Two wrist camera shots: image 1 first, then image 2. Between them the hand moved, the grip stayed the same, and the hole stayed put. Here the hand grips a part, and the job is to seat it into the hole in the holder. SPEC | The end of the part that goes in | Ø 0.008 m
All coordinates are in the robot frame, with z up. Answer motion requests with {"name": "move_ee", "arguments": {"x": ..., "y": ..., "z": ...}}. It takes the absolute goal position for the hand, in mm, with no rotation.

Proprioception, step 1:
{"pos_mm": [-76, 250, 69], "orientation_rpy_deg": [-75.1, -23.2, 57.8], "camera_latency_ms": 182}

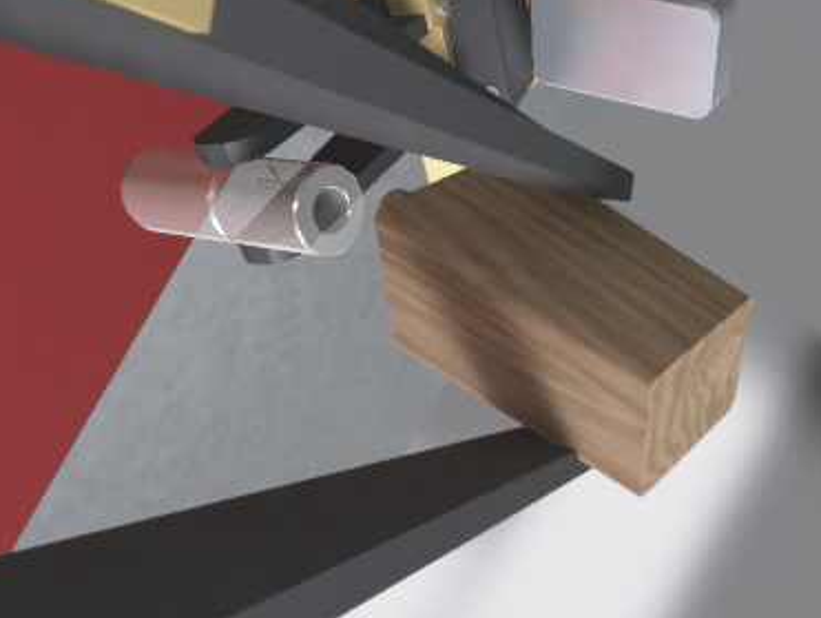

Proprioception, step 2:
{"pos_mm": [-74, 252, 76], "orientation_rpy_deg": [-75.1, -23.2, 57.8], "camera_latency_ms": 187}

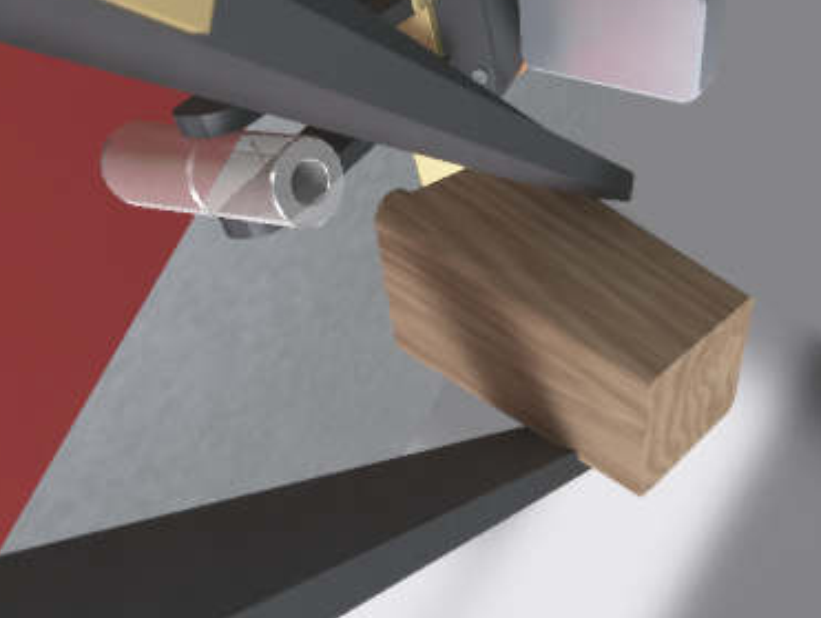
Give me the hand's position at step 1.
[-76, 250, 69]
